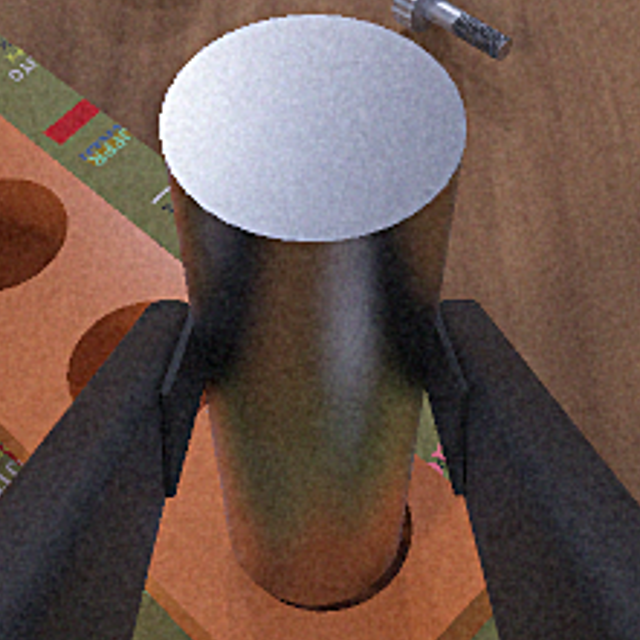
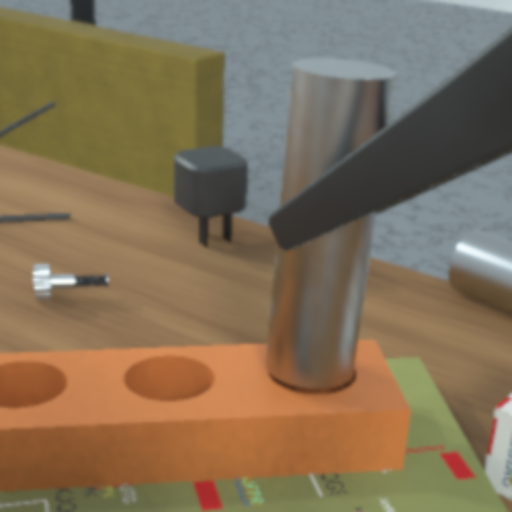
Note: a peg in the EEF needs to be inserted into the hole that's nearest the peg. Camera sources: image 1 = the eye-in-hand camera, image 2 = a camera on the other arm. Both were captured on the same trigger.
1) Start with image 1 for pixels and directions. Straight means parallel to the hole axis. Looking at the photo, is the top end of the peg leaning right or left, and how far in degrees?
Right, 3.8°
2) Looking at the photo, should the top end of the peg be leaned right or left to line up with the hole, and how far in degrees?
Left, 3.8°
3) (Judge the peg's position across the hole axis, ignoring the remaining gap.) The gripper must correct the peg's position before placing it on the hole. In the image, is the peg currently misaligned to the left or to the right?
To the left
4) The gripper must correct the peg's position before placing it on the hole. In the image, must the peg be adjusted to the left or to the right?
To the right
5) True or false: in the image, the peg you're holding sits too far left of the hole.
True
